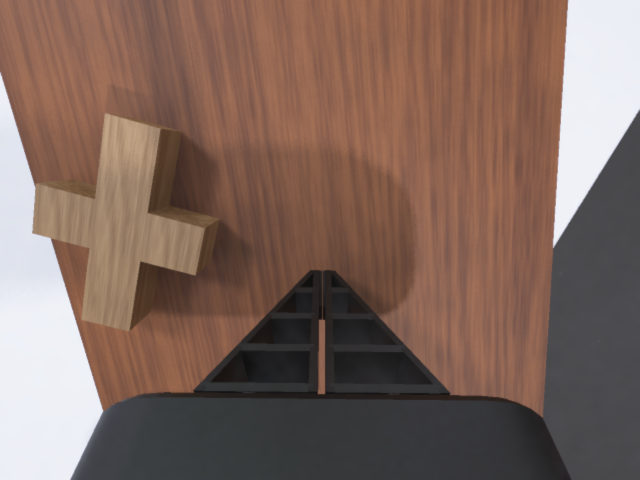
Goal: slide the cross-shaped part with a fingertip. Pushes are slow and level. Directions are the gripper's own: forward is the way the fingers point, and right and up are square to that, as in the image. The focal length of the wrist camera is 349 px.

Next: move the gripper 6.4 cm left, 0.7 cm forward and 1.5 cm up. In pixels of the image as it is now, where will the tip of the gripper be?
(160, 237)

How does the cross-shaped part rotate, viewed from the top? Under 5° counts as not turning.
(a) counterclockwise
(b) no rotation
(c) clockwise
b

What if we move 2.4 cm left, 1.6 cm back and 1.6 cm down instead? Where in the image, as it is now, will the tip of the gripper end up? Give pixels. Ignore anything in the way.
(261, 333)
